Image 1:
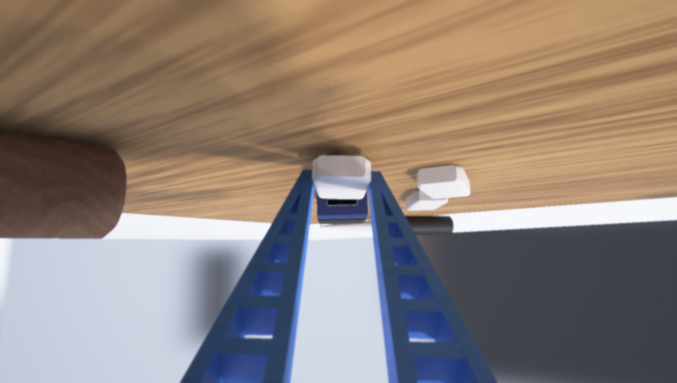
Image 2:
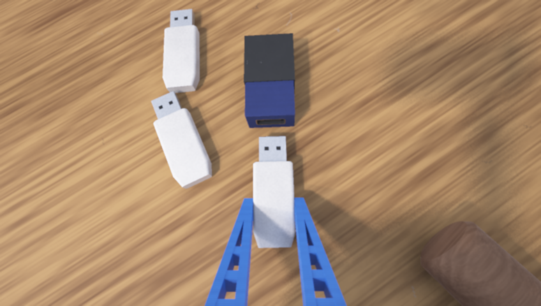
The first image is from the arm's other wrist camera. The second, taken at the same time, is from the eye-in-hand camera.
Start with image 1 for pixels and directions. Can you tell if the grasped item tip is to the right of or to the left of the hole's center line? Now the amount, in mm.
Left, 0.6 mm

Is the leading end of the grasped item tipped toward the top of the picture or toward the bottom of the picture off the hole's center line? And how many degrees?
0°

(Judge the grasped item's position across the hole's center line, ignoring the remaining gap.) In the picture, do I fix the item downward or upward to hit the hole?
Fix it downward in the picture.

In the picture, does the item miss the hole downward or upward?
It misses upward in the picture.
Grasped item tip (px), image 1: (341, 193)
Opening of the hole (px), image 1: (342, 198)
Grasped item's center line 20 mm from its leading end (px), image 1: (341, 184)
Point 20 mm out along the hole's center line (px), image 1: (342, 191)
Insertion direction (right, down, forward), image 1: [0.00, 0.16, 0.99]
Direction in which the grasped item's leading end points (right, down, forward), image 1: [0.00, 0.17, 0.99]
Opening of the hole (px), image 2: (270, 121)
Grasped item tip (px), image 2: (272, 137)
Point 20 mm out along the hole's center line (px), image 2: (271, 164)
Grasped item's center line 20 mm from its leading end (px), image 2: (273, 181)
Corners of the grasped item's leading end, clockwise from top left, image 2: (258, 136), (285, 135), (285, 139), (259, 139)
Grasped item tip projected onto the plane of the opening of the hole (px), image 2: (272, 122)
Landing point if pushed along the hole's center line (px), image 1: (340, 196)

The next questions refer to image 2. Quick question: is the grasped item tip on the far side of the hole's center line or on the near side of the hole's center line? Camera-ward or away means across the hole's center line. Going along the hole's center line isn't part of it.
Far side

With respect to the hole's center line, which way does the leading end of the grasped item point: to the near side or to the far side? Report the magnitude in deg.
0°
